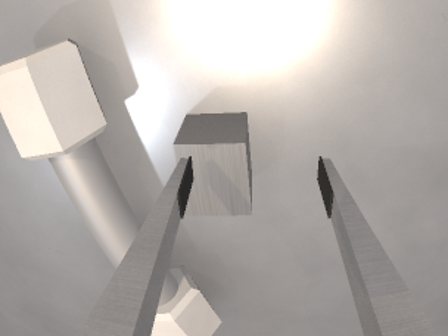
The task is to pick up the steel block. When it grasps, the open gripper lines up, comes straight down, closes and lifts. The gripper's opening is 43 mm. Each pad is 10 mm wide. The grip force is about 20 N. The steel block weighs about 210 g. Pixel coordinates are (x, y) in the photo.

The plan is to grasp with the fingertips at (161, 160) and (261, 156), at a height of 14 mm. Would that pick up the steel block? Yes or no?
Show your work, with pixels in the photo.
Way in: clear.
The fingers overlap it by 14 mm from their tips.
Width at the pads: 26 mm
Once gripped, the pads press on it head-on.
Weight: about 210 g
Center of mass: (217, 163), 2 mm horizontally from the middle of where it's gripped
The pads can hold that.
Answer: Yes
